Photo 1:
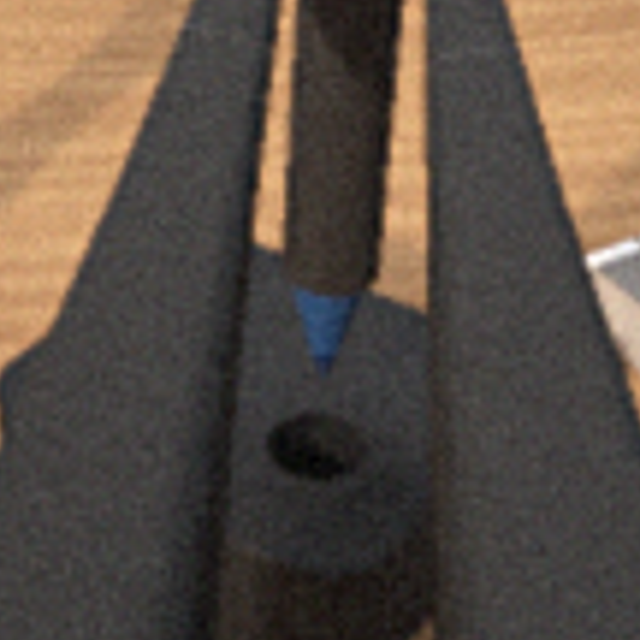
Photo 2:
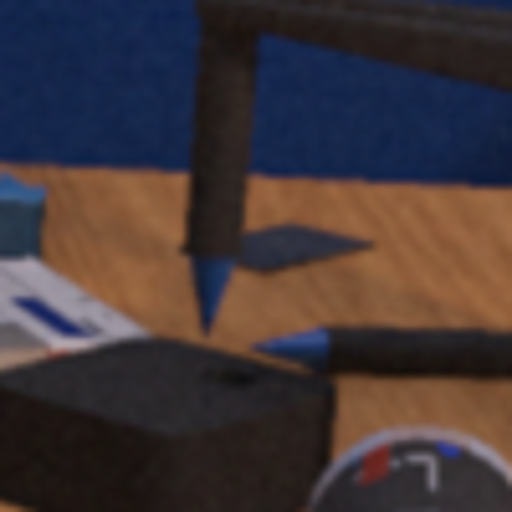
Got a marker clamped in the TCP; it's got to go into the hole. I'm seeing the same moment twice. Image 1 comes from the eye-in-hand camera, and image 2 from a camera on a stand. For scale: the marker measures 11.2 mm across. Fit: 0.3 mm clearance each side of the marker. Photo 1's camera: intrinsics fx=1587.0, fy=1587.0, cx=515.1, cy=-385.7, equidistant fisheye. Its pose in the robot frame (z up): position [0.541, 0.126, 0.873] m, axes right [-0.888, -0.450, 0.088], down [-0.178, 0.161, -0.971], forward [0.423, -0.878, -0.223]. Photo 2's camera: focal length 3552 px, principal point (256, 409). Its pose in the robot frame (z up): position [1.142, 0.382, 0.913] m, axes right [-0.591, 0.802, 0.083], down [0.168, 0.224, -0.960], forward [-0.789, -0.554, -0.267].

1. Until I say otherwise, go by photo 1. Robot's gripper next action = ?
Shift the marker 5 mm toward the viewer. Then slide it straight in.
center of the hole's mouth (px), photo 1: (316, 445)
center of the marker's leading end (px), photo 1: (323, 373)
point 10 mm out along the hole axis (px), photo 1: (318, 383)
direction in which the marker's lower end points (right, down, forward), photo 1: [-0.11, 0.97, 0.22]
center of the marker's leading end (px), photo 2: (205, 336)
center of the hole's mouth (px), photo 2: (227, 377)
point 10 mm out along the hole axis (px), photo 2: (231, 326)
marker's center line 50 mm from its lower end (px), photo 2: (226, 73)
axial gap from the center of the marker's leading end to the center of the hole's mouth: 7 mm
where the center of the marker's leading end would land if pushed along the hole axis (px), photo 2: (202, 374)
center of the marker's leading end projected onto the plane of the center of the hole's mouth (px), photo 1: (322, 419)
